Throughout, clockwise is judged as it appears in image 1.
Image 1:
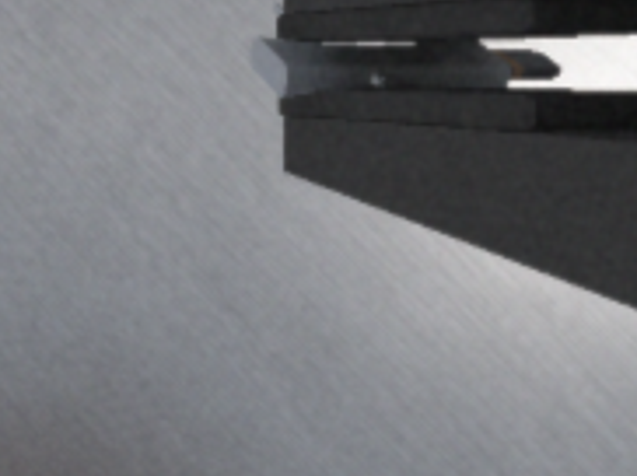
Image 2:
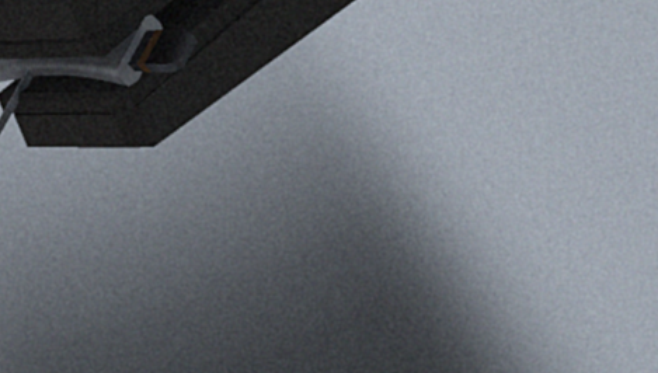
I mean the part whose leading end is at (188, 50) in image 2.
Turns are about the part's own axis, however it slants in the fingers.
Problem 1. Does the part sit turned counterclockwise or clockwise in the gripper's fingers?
Clockwise

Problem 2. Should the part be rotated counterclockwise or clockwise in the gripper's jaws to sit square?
Counterclockwise
